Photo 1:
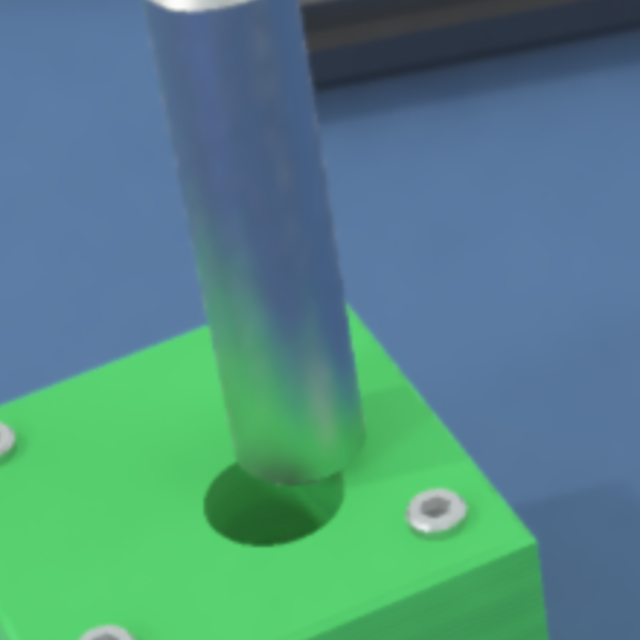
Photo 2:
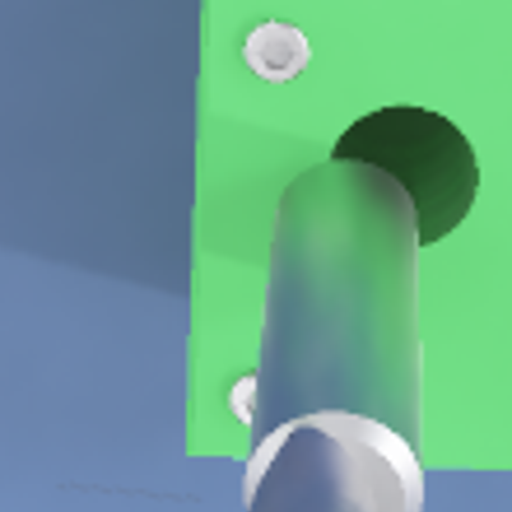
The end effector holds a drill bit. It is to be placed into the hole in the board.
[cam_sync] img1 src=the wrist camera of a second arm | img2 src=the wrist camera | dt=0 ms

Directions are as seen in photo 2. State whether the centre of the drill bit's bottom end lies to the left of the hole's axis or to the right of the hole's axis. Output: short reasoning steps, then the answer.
Leading end at [345, 221], hole at [402, 178]
Gap along the axis ≈ 0.3 mm
Pushed straight in, it lands at [345, 220]
Its miss has a component of 58.5 px to the left
Scale that way ≈ 13.81 px/mm
Offset = 58.5 / 13.81 = 4.2 mm
Answer: Left

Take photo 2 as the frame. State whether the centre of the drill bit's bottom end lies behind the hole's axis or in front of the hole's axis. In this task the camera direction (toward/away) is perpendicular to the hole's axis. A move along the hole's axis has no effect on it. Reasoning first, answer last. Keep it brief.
Photo 2: leading end at [345, 221], hole at [402, 178]
Photo 1: leading end at [301, 450], hole at [274, 497]
Let g be the gap along the axis, d the offset away from photo 2's camera, and s the offset to the right in photo 2
s ≈ -4.2 mm
In photo 2 it looks 2.8 mm out along the axis: 0.34 g + 0.94 d + 0.03 s = 2.8
In photo 1 it looks 3.1 mm out along the axis: 0.75 g + 0.62 d - 0.24 s = 3.1
Solving: g = 0.3 mm, d = 3.0 mm
Answer: Behind
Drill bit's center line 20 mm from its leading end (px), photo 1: [263, 239]
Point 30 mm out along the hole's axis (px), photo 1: [206, 176]
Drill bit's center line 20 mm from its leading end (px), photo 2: [340, 335]
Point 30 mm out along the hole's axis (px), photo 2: [414, 341]
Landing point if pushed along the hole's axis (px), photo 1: [302, 453]

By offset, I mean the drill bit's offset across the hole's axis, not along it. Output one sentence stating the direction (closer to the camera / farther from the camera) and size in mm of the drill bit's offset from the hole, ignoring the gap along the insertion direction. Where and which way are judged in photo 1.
The drill bit is 4.4 mm farther from the camera.

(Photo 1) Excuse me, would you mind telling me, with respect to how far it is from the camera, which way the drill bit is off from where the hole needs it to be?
Too far from the camera
